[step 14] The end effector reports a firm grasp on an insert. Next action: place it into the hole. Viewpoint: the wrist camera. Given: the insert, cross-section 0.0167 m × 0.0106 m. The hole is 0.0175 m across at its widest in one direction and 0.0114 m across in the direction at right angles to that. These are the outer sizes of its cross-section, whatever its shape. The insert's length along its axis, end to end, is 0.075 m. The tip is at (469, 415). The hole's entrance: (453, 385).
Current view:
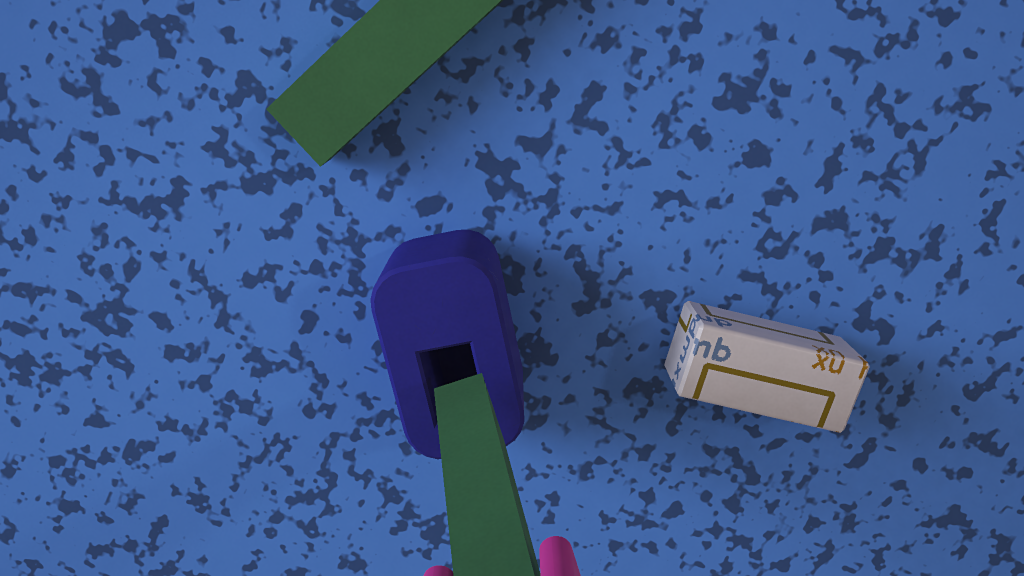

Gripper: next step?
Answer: Swing the insert's tail end 7° left and 2° away from the camera, pivoting on its tip. Twist it 5° clockwise, as seen from its tail end. Shift the insert 4.4 mm left and 2.9 mm toward the camera. Then slide it straight in.
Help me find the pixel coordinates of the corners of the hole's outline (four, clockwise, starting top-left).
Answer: (418, 354), (469, 344), (486, 416), (436, 425)
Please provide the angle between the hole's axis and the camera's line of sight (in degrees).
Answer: 24°
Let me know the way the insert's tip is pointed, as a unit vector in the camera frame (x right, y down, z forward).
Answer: [-0.13, -0.27, 0.95]
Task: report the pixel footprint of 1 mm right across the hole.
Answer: 4.5
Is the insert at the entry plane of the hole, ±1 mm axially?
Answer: no
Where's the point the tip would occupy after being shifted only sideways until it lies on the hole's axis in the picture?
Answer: (450, 400)
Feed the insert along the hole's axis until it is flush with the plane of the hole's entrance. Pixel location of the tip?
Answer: (471, 399)
